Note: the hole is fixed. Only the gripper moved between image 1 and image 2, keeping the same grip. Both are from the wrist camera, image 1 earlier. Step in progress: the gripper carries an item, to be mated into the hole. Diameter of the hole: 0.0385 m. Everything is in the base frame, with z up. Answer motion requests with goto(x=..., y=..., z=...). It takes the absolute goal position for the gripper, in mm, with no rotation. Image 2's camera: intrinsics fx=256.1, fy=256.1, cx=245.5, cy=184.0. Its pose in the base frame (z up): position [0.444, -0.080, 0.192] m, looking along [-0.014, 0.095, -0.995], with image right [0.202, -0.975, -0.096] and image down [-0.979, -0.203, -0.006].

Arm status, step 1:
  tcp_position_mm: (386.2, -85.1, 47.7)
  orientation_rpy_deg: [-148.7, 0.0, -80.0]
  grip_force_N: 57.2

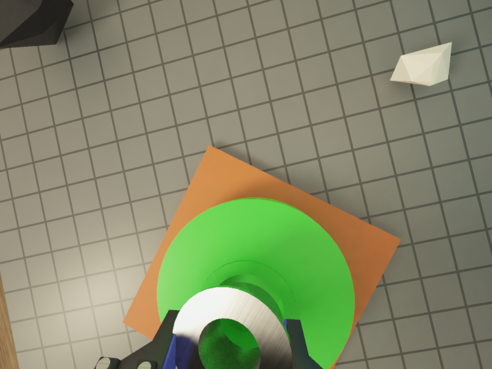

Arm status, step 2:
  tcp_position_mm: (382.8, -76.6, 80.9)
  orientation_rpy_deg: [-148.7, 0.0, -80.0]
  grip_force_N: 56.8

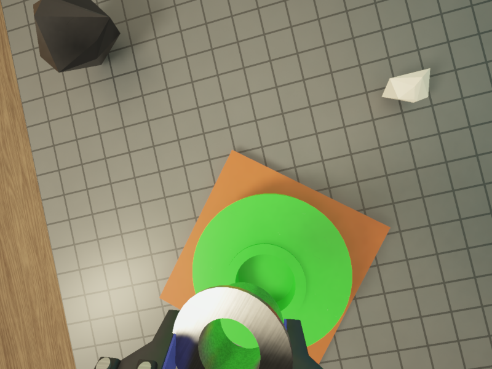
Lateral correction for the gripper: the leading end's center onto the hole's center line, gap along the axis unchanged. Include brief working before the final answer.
Now at (382.8, -76.6, 80.9)
Move by (0.9, -8.0, 0.0)
x: 382.8 + 0.9 = 383.7
y: -76.6 - 8.0 = -84.6
z: 80.9 + 0.0 = 80.9
Answer: goto(x=383.7, y=-84.6, z=80.9)
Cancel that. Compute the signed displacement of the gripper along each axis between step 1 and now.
(-3.4, 8.5, 33.2)
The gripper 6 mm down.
goto(x=382.8, y=-76.6, z=74.9)
